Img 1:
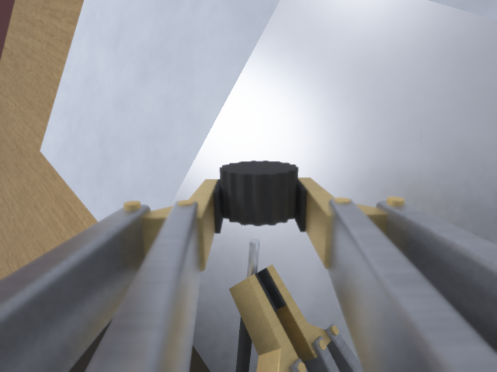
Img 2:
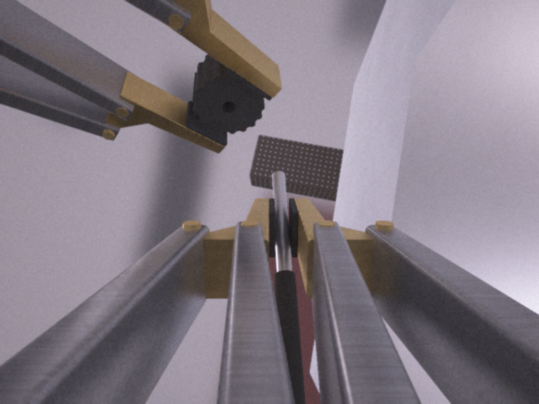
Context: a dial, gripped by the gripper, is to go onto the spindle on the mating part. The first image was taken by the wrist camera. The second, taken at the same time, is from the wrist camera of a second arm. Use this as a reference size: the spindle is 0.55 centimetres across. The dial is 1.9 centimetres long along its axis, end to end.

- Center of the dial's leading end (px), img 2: (229, 107)

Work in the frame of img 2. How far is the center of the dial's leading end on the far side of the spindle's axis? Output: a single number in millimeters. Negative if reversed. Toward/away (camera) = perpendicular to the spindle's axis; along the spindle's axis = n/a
-14.9

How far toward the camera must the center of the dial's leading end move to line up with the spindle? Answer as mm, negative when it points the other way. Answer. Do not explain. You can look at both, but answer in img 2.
-14.9
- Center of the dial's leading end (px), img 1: (259, 212)
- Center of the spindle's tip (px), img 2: (278, 174)
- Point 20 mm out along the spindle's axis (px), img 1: (258, 203)
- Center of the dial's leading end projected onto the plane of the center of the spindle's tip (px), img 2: (227, 153)
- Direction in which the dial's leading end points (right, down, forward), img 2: [0.08, 0.81, -0.58]

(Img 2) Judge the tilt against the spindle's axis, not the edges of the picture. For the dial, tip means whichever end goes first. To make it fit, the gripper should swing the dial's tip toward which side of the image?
Left

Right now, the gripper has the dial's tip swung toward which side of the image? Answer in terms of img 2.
Right
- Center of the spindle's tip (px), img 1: (255, 240)
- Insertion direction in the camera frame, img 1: [-0.08, 0.96, 0.27]

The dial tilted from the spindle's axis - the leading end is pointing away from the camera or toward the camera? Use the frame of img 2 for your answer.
Toward

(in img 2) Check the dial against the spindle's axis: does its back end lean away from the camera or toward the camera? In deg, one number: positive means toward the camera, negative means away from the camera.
-5
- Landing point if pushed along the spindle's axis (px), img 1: (253, 266)
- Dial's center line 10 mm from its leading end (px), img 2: (228, 92)
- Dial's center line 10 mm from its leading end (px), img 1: (258, 188)
